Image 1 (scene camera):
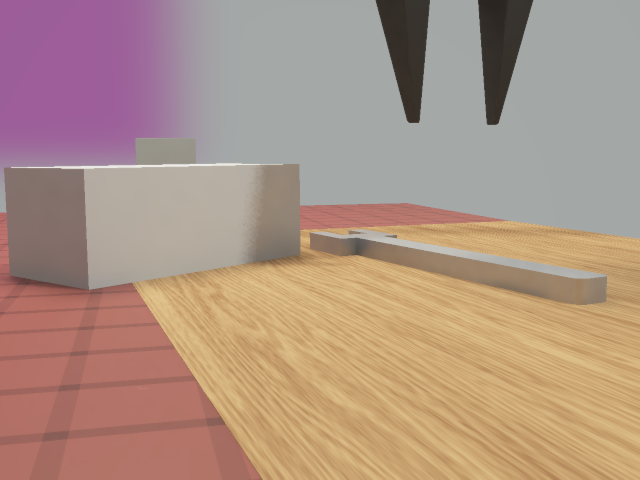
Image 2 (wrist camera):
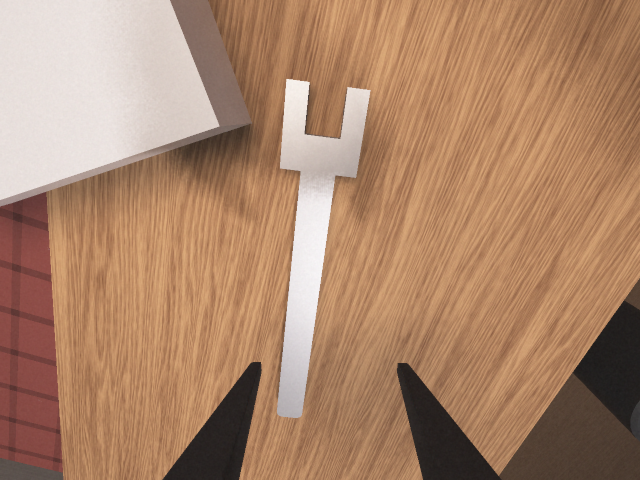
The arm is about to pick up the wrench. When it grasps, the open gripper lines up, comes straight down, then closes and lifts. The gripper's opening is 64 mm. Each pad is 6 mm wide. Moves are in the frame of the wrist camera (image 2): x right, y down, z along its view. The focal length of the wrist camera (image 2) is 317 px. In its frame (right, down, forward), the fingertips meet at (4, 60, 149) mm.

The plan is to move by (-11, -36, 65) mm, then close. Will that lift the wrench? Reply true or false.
false

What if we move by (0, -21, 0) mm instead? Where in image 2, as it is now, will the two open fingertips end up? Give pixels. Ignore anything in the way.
(261, 322) and (397, 322)

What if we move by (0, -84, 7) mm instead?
(264, 190) and (393, 190)

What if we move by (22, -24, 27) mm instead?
(310, 304) and (425, 304)

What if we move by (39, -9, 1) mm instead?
(343, 346) and (478, 347)
